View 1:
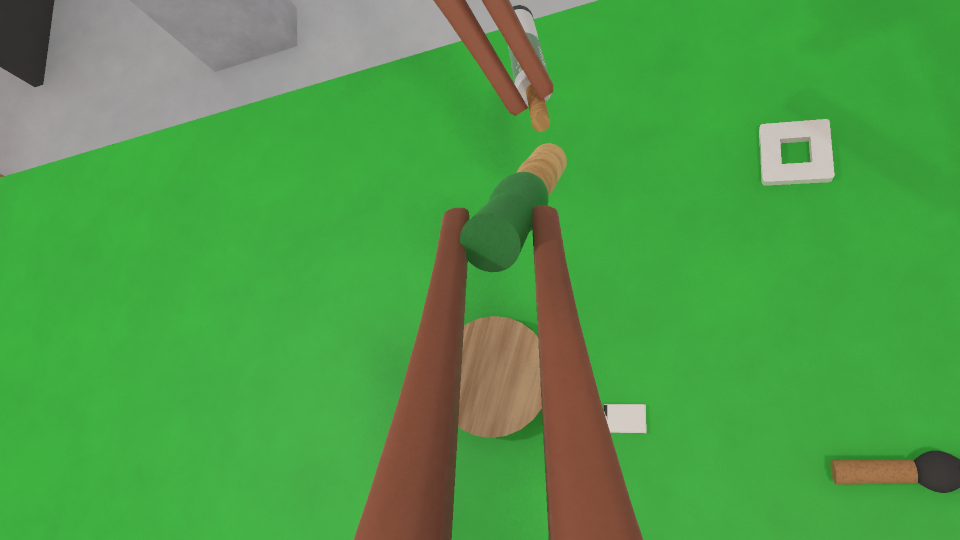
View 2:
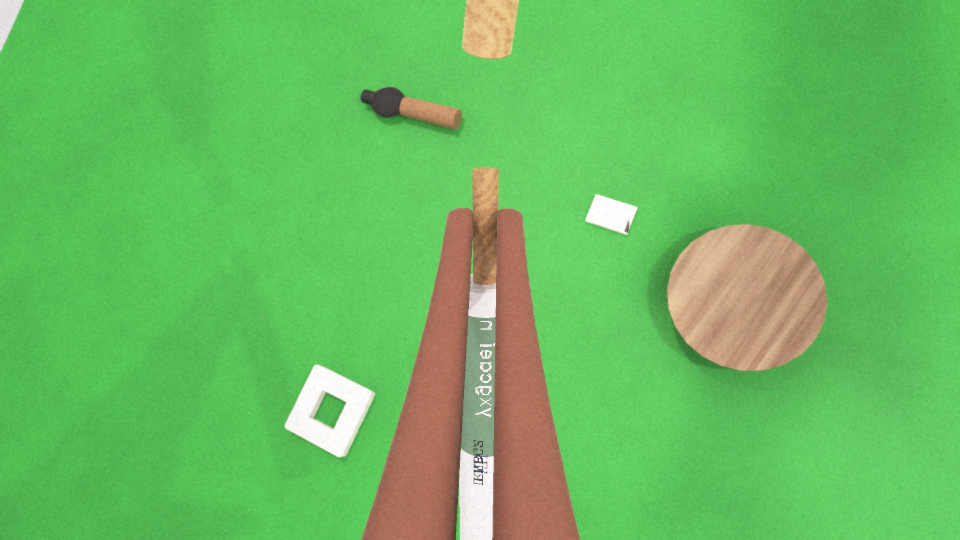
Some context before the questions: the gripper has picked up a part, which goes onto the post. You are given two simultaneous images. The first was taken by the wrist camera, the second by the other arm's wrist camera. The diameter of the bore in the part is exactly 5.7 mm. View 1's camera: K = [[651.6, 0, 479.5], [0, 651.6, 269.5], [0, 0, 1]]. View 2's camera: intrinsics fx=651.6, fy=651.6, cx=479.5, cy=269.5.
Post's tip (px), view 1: (541, 123)
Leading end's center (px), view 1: (549, 160)
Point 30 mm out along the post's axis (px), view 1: (551, 171)
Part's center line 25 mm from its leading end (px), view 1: (530, 186)
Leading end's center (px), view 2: (486, 49)
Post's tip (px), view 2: (485, 169)
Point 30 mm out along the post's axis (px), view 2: (486, 16)
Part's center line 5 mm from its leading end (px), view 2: (489, 24)
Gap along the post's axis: 23.8 mm
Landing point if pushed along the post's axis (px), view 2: (486, 169)
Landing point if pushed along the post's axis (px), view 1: (540, 123)

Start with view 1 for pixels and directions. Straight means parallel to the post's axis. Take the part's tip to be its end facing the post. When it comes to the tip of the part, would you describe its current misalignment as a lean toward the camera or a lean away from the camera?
Away

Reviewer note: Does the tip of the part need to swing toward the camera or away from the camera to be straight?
The tip needs to swing 17° toward the camera.

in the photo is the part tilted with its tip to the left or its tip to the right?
right

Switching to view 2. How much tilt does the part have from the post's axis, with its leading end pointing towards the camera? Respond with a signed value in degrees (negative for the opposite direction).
-21

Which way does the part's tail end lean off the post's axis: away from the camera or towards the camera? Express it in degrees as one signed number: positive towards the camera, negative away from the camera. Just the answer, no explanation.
21
